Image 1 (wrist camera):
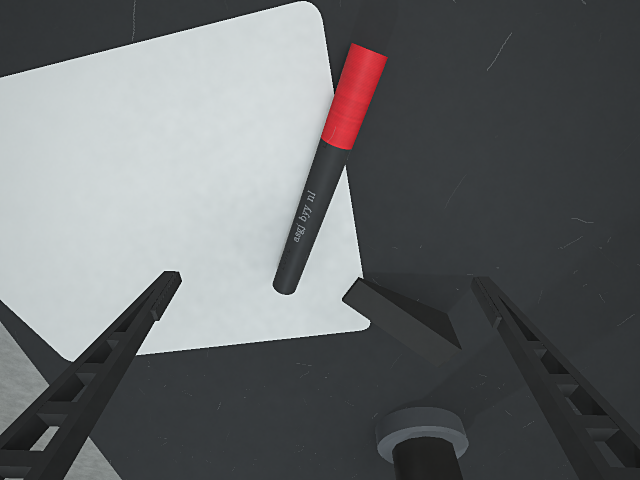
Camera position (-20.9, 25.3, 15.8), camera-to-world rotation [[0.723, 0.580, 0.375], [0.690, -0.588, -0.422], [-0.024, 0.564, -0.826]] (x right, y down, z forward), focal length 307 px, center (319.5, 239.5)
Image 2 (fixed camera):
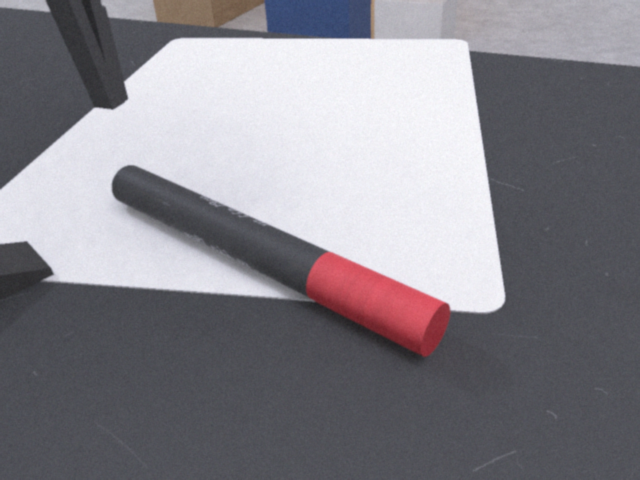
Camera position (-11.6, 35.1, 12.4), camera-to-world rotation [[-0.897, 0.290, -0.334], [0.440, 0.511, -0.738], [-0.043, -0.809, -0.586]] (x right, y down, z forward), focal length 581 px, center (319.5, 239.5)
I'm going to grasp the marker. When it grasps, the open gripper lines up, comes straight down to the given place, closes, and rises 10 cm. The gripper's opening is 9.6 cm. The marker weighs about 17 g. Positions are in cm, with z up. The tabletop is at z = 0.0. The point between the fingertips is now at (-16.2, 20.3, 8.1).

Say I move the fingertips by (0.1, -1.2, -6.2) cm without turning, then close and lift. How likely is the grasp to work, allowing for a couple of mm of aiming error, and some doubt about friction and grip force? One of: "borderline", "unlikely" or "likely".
unlikely

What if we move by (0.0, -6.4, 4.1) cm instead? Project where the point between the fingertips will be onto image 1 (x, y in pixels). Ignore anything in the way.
(179, 478)

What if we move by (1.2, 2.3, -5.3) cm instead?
(378, 187)

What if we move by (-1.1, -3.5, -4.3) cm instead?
(258, 245)
